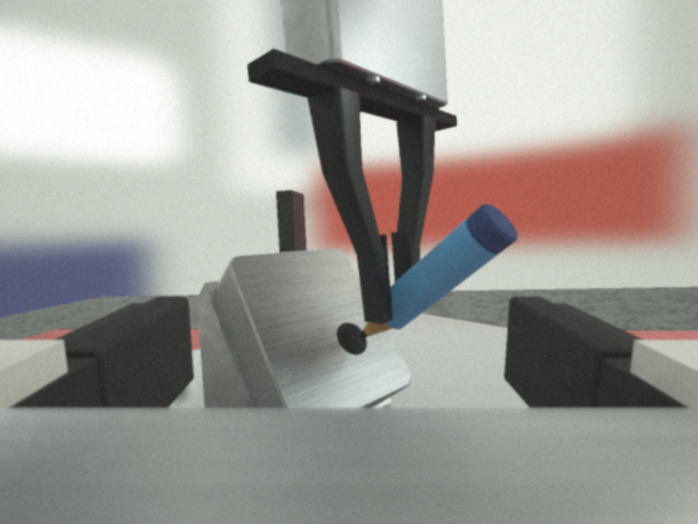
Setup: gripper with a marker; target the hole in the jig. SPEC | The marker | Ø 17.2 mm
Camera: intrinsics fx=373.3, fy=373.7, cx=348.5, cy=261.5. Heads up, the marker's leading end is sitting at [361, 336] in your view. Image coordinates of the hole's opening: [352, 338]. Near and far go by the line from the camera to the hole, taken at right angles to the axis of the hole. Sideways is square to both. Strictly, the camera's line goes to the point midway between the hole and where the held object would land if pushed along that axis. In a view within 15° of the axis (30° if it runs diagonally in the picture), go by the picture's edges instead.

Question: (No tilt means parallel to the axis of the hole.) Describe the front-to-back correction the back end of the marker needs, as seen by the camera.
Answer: Leaning toward the camera

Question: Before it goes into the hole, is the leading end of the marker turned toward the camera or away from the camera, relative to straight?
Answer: toward

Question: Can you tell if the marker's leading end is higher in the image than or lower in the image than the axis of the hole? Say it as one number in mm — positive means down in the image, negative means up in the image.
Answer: +2.4
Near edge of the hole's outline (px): [341, 347]
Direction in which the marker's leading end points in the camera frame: [-0.55, 0.59, 0.59]
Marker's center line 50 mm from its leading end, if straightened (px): [427, 280]
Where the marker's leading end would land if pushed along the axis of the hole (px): [354, 342]
